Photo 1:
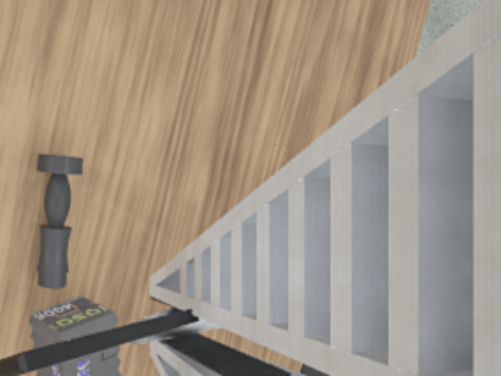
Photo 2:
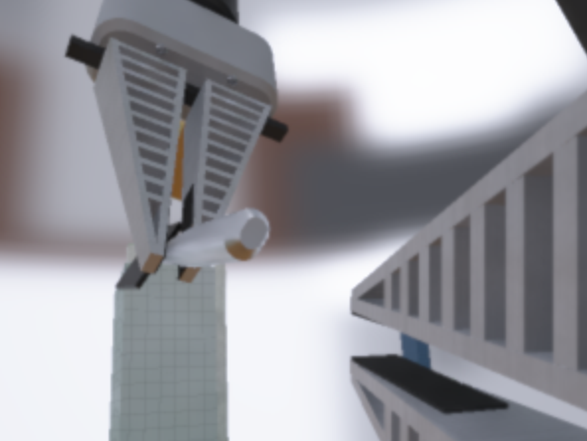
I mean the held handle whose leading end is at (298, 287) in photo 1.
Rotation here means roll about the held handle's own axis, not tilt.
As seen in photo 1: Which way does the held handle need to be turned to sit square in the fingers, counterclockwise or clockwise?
clockwise
